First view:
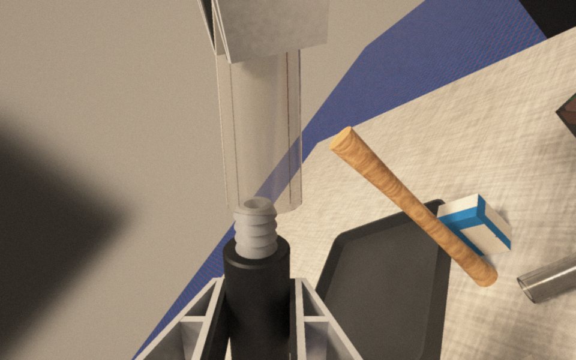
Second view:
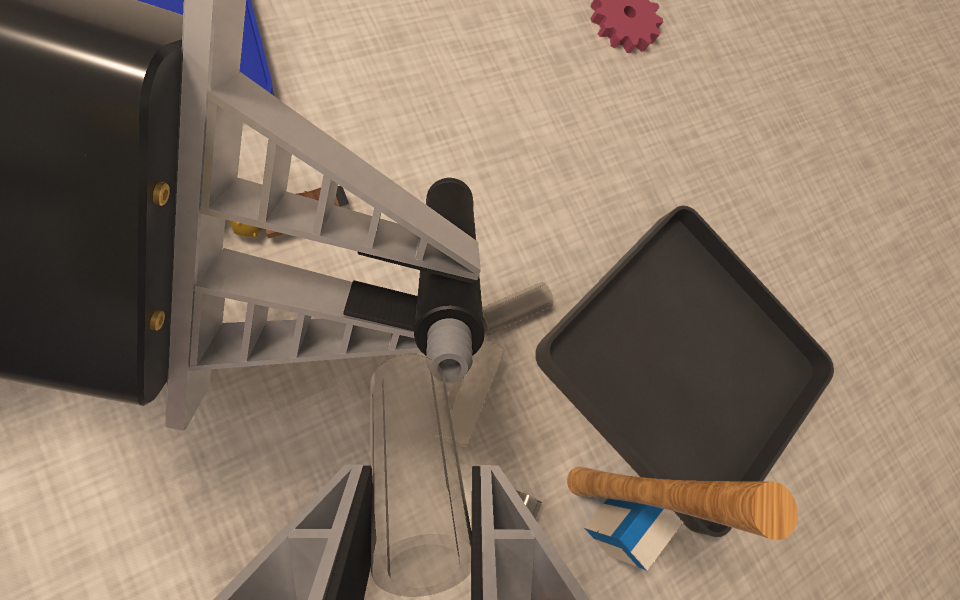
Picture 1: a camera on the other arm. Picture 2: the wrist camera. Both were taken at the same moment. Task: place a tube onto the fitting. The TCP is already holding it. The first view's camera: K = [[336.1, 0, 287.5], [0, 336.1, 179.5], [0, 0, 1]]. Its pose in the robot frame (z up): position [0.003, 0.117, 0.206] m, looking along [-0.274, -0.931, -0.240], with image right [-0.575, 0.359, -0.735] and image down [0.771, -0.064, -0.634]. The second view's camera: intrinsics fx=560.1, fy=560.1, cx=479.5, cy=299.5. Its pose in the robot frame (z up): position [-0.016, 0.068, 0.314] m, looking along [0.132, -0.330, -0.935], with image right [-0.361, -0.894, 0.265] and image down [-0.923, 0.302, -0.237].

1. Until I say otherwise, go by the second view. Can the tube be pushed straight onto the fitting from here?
Not yet. Tilt the tube's back end 6.9° to the left, pivoting on its leading end. Shift the tube 9.2 mm to the right and 1.1 mm nearer to the camera. Then guide it straight on.

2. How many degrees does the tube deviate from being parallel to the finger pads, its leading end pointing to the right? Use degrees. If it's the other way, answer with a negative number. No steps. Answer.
-9.0
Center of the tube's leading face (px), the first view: (264, 202)
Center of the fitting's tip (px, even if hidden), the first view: (254, 203)
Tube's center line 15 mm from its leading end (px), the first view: (261, 134)
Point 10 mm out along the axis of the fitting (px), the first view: (253, 165)
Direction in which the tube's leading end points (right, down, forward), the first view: [0.02, 0.97, 0.25]
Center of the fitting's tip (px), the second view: (449, 368)
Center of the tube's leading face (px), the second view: (408, 382)
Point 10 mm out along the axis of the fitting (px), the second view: (449, 397)
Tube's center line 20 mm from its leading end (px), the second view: (414, 450)
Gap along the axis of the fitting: 4.3 mm
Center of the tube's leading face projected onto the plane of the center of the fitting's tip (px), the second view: (409, 370)
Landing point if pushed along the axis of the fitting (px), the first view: (265, 220)
